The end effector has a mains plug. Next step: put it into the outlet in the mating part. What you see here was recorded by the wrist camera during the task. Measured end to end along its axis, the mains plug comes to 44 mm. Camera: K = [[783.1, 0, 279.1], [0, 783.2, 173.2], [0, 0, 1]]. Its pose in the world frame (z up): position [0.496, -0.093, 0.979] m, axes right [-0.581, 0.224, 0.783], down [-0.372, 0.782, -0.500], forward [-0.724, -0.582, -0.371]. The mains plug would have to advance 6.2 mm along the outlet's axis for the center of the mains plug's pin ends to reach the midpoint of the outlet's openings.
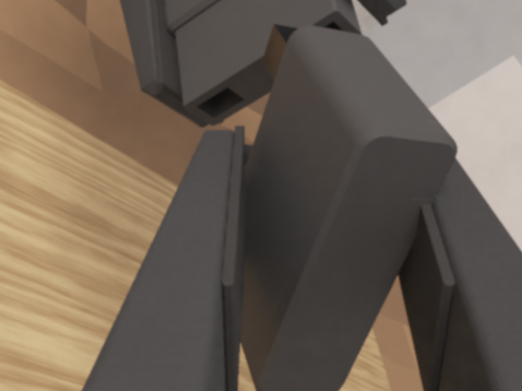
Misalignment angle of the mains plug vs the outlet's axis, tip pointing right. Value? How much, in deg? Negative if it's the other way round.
-10
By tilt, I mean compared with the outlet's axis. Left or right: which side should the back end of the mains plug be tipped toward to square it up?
Left
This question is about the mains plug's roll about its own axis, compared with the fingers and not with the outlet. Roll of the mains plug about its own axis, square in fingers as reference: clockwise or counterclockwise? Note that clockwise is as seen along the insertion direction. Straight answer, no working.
clockwise
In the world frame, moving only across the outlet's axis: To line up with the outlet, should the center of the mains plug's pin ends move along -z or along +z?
+z
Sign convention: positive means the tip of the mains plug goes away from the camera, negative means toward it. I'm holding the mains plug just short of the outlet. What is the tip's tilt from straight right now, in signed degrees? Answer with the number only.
19
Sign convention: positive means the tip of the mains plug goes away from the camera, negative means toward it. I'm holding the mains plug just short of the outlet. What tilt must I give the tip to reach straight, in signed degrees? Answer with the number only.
-19
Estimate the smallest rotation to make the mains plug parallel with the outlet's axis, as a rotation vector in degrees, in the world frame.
[-18, 1, 11]
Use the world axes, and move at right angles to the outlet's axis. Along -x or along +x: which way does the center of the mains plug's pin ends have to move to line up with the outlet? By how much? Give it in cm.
-x, 0.17 cm
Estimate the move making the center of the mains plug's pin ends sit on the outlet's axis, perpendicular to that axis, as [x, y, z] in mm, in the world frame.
[-1.7, 0.2, 2.2]
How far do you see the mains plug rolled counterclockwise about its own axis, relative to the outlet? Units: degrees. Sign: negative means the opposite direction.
31
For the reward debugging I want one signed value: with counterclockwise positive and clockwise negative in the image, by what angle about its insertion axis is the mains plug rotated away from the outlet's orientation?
31°
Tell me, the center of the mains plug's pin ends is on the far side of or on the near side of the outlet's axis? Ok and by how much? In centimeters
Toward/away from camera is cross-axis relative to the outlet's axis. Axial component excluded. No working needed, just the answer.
near side, 0.03 cm
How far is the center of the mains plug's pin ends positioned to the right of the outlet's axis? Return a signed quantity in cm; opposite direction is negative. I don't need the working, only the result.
-0.28
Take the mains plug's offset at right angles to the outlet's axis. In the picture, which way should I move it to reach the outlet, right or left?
right
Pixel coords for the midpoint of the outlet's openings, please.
[270, 72]
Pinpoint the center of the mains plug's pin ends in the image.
[259, 102]
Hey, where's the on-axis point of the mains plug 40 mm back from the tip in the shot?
[340, 263]
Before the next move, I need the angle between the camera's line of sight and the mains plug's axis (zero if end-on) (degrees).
34°
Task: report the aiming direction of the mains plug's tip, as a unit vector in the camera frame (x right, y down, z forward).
[-0.27, -0.57, 0.77]
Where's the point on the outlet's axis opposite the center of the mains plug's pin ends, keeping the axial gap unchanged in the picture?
[275, 101]
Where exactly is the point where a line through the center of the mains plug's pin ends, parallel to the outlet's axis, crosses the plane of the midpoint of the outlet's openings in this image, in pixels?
[253, 74]
